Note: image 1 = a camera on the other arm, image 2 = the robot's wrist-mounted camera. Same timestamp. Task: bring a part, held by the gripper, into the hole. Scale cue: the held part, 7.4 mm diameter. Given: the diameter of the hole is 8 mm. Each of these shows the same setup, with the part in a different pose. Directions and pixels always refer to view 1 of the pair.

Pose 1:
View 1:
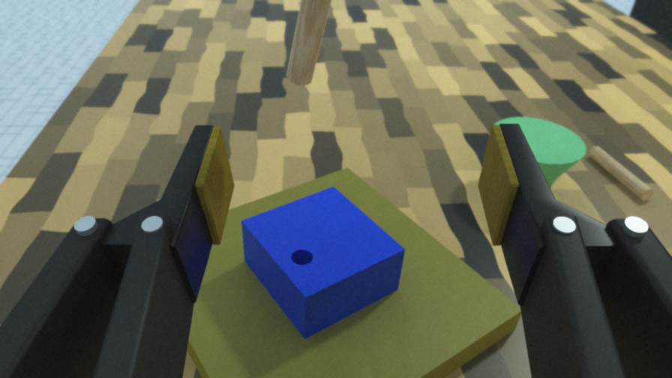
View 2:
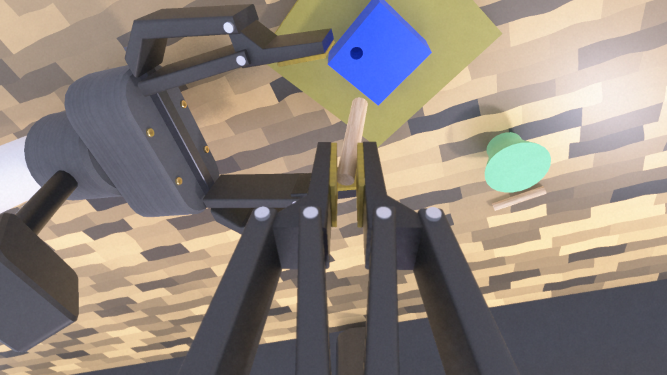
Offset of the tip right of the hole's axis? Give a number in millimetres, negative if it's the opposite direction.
-1.5
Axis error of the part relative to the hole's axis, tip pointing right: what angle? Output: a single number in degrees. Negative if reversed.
-10
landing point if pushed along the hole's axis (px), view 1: (297, 256)
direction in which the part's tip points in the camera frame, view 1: [-0.23, 0.65, 0.72]
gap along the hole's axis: 69.9 mm

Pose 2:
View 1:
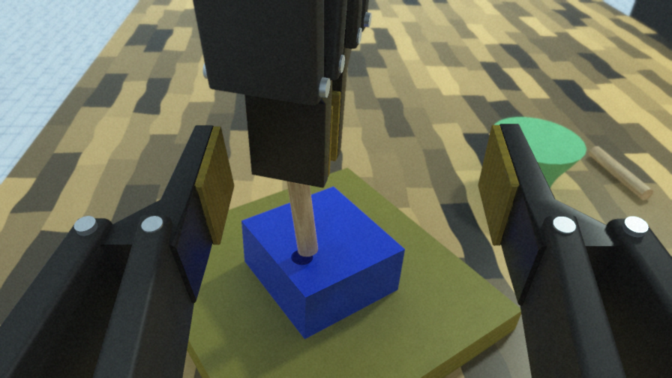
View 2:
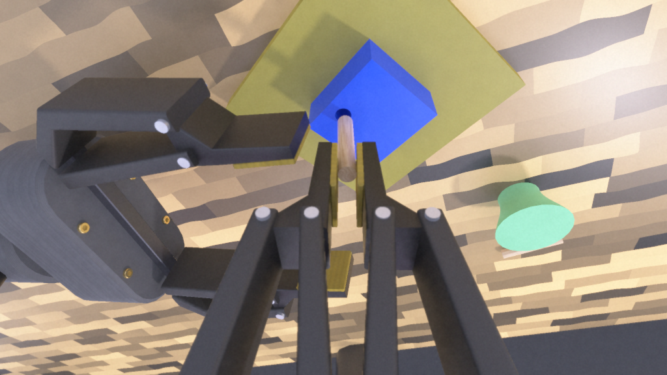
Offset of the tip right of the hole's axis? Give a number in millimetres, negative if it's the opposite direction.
+2.1
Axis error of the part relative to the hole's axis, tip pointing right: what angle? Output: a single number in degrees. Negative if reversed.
+8
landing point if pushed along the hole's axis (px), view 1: (307, 256)
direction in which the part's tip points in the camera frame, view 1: [0.08, 0.84, 0.54]
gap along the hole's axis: 3.2 mm

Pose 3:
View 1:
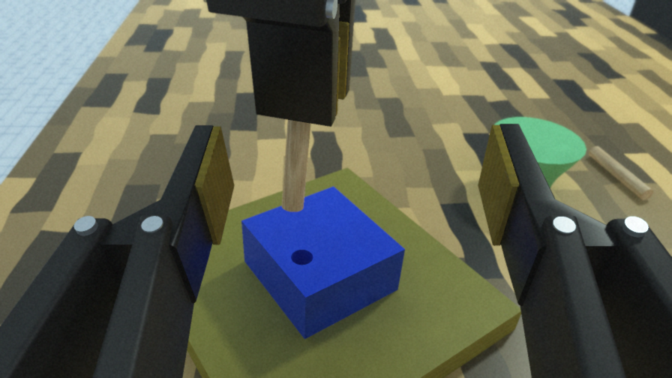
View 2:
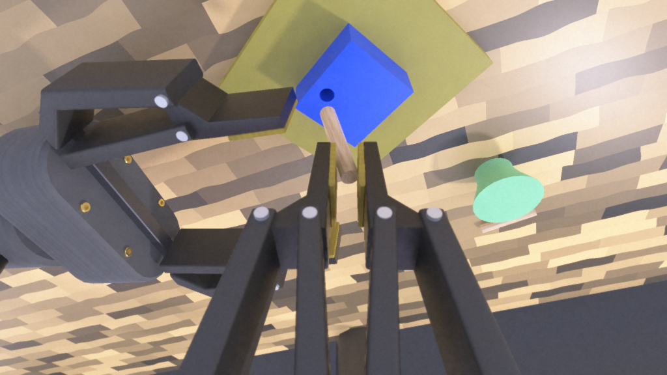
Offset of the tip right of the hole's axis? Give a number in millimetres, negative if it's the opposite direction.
-3.4
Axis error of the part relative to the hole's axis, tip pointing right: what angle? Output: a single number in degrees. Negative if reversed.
-4
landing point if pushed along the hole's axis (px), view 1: (292, 255)
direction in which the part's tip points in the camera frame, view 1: [-0.11, 0.89, 0.44]
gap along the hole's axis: 22.6 mm
